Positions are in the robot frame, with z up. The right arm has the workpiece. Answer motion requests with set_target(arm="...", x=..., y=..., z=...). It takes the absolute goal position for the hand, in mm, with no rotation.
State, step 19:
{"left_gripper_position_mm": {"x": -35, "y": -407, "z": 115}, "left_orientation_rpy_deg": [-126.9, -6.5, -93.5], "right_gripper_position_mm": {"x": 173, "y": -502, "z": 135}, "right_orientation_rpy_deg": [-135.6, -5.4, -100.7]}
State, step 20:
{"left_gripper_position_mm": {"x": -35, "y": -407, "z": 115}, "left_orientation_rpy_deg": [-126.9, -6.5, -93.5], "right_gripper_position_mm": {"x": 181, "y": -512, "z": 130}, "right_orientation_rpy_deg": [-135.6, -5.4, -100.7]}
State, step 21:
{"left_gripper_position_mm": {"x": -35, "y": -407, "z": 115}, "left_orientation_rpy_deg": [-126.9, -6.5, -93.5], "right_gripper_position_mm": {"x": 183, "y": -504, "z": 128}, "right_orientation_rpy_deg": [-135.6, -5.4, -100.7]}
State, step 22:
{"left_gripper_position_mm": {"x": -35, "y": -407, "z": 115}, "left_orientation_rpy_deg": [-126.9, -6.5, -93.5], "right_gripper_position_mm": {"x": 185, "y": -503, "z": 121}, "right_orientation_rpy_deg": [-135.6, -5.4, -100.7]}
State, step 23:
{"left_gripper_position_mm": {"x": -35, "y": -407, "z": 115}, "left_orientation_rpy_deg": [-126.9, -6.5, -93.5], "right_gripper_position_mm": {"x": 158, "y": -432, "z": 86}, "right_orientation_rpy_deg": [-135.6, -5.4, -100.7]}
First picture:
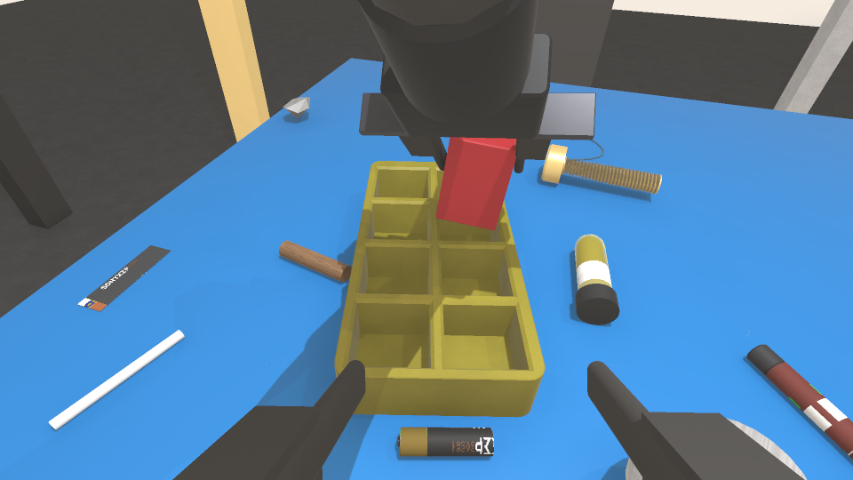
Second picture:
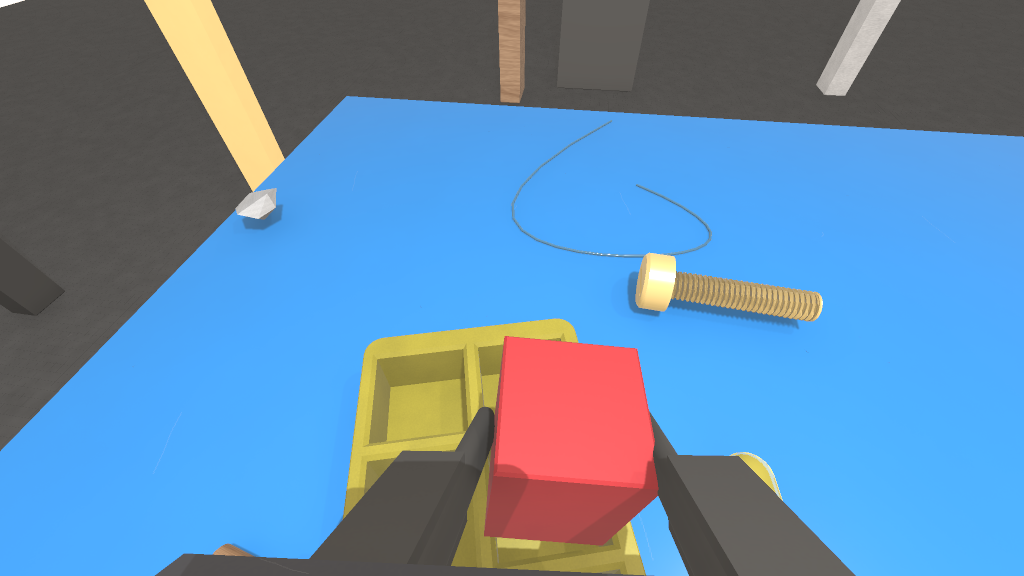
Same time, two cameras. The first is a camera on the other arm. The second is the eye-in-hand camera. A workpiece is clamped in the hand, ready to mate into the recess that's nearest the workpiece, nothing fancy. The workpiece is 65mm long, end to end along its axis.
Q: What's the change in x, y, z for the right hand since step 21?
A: {"x": -25, "y": 72, "z": -42}

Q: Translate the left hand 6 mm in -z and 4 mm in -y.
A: set_target(arm="left", x=-35, y=-411, z=109)
